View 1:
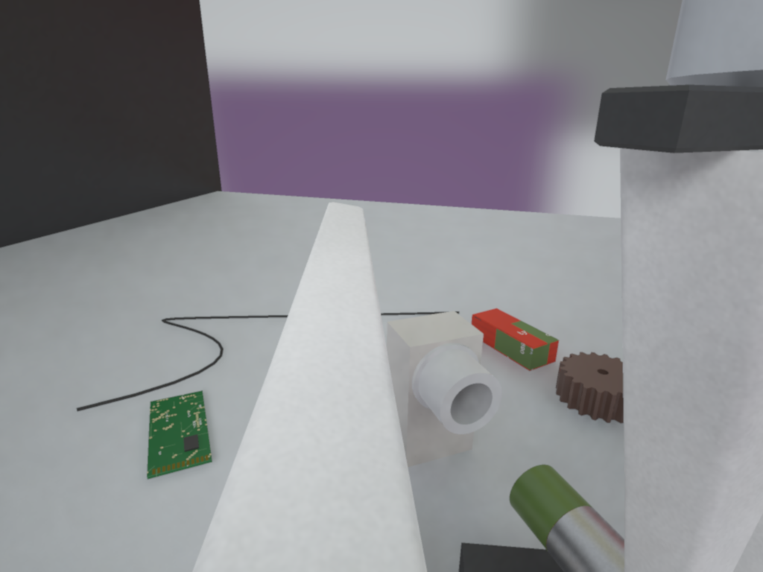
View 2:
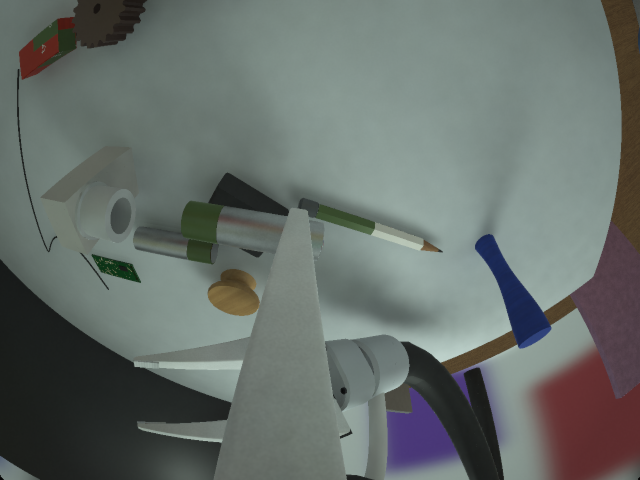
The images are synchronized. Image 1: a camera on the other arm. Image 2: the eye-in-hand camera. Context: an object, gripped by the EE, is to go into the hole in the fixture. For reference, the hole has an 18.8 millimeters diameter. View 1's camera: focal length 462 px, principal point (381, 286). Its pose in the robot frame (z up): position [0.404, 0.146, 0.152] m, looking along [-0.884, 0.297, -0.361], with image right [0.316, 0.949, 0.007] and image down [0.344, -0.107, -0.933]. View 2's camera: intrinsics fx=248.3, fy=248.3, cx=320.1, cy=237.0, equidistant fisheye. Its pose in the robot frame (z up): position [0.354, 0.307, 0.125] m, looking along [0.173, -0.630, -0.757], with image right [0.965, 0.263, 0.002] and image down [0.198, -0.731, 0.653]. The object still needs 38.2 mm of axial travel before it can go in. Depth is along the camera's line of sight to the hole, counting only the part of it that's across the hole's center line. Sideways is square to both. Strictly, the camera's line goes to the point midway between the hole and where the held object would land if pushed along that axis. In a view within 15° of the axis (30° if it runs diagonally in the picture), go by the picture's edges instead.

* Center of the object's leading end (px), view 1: (532, 487)
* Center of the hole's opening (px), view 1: (471, 404)
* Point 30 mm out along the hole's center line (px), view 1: (518, 454)
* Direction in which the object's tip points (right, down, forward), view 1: [-0.36, -0.34, 0.87]
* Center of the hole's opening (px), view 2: (121, 215)
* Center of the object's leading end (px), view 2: (188, 219)
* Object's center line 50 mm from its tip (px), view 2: (288, 236)
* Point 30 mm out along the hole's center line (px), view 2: (168, 225)
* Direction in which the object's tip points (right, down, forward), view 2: [-0.98, -0.17, -0.14]
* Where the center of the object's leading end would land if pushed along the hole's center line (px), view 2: (127, 208)
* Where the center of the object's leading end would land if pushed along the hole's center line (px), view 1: (470, 417)
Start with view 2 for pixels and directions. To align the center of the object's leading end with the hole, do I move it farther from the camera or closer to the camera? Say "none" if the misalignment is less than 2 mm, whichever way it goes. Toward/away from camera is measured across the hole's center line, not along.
Closer
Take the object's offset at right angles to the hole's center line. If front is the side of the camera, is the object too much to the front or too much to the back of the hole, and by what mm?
Too much to the back, 4.7 mm.
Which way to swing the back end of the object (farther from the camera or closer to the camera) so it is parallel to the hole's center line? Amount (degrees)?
0°
